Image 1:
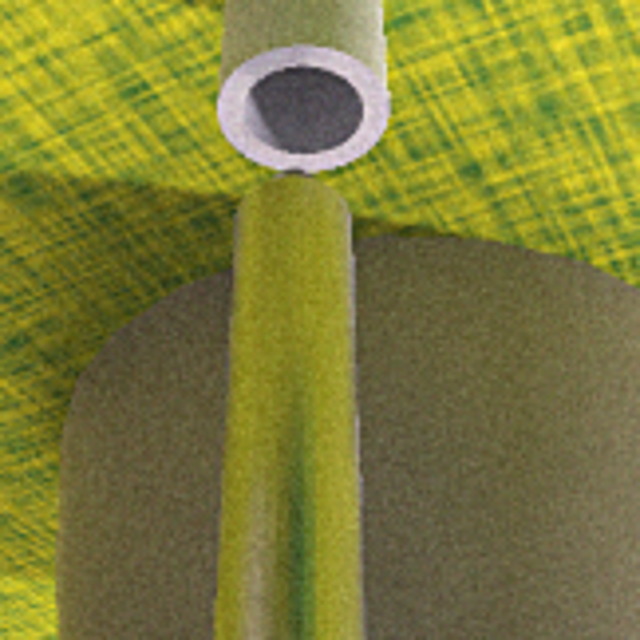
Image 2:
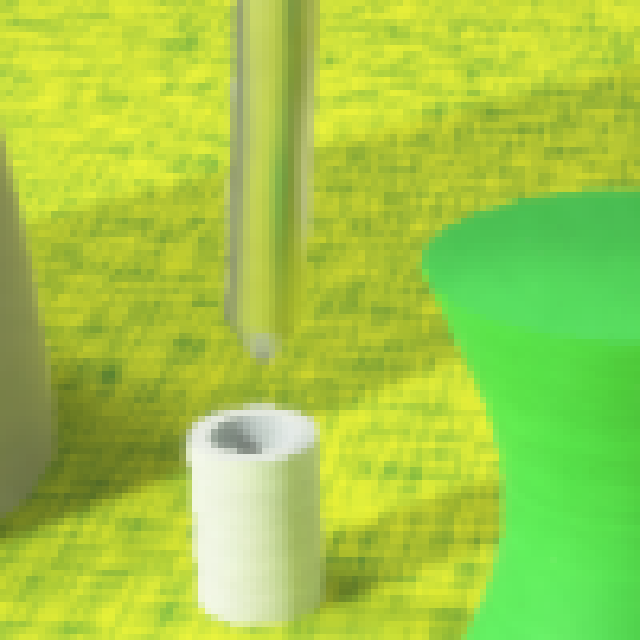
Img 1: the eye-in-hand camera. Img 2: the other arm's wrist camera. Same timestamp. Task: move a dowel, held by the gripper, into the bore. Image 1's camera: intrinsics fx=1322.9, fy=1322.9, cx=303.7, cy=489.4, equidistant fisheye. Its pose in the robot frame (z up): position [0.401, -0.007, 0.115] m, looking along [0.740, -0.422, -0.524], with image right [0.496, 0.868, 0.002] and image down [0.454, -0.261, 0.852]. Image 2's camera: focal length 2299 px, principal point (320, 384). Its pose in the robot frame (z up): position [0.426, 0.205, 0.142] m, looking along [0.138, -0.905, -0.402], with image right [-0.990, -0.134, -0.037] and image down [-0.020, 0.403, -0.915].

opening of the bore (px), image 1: (303, 111)
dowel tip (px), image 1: (293, 178)
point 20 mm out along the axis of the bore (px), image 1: (303, 272)
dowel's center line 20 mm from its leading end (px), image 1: (292, 341)
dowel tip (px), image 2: (262, 357)
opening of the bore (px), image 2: (253, 433)
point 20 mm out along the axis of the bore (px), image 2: (245, 282)
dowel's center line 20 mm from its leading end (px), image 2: (269, 205)
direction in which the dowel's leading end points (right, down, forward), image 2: [-0.05, 0.89, 0.46]
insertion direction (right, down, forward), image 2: [0.04, 0.91, 0.40]
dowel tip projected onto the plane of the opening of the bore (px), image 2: (266, 434)
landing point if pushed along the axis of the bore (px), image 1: (294, 100)
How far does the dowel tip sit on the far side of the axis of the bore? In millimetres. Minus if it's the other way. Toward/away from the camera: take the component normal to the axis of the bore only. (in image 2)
-0.3
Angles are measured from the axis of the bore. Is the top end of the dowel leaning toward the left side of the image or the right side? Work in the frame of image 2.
Right side
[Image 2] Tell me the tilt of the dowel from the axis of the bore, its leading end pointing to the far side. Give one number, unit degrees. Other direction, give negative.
3.9
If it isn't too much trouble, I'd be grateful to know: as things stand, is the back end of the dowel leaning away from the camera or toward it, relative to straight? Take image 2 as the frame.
Toward
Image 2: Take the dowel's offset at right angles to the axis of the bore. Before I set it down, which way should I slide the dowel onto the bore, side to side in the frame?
Left
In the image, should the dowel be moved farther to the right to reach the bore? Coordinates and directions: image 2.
No
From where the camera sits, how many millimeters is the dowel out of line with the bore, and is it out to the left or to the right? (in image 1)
0.9 mm, to the left
